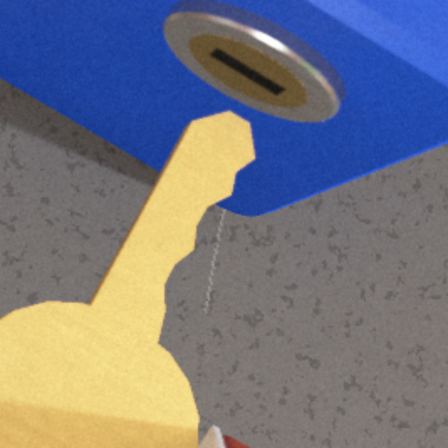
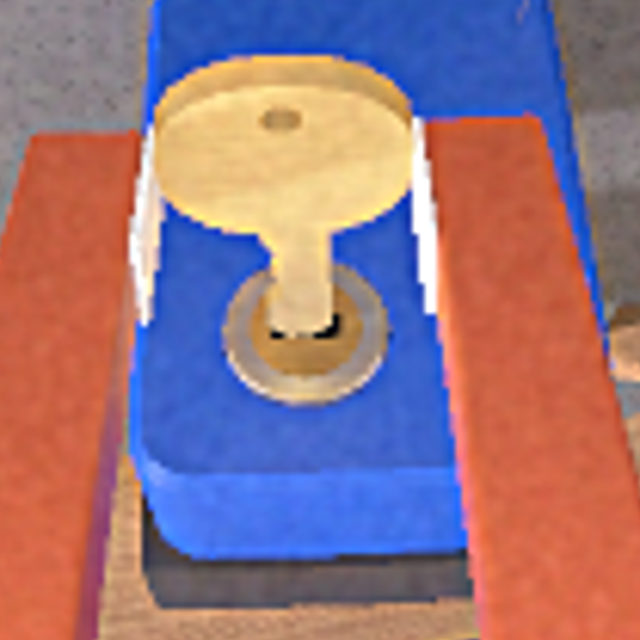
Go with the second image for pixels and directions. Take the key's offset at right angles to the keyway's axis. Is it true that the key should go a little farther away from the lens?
Yes
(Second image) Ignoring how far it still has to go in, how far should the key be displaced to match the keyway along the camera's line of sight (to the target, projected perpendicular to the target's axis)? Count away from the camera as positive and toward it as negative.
+3.3 mm
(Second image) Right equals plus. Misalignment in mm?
-0.9 mm
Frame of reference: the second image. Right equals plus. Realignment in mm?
0.9 mm
